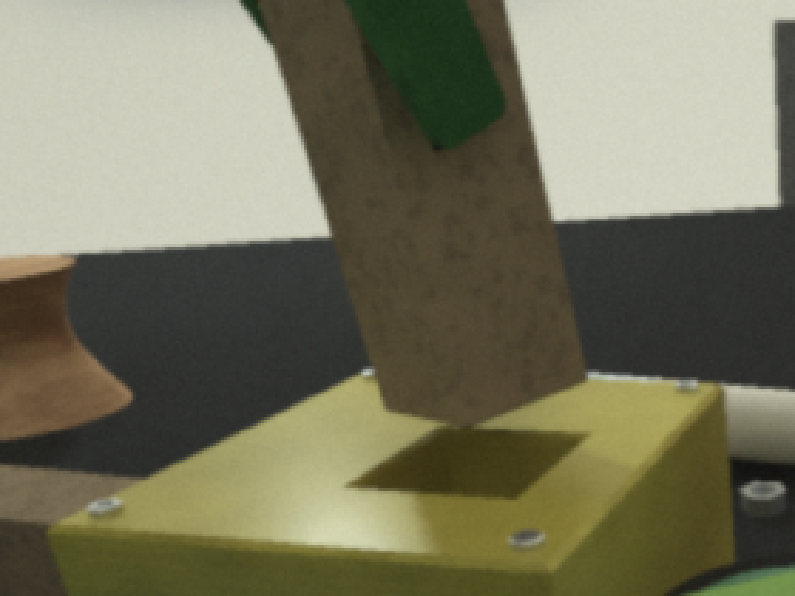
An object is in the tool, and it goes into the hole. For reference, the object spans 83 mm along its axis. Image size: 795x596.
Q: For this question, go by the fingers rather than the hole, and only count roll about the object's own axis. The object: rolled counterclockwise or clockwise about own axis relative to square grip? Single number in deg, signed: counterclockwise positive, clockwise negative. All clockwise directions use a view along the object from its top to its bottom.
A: 4

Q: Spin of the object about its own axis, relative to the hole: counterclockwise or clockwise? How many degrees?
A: 27 degrees clockwise

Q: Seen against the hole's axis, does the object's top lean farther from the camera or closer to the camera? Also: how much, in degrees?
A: 2 degrees farther

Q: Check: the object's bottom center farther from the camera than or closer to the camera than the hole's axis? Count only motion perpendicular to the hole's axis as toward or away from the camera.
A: farther

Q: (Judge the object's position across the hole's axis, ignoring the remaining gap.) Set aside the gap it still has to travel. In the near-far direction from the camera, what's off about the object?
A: It's too far from the camera.

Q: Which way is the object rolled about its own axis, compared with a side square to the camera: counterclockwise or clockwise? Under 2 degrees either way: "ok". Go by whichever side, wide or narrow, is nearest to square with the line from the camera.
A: counterclockwise

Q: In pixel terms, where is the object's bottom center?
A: (487, 397)

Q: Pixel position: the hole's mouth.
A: (474, 459)

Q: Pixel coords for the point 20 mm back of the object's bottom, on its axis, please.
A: (453, 270)

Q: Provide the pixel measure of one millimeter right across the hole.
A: 6.7

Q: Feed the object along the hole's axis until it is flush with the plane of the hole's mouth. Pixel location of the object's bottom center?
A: (494, 442)

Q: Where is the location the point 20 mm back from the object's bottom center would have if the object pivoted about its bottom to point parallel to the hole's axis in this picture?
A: (466, 269)
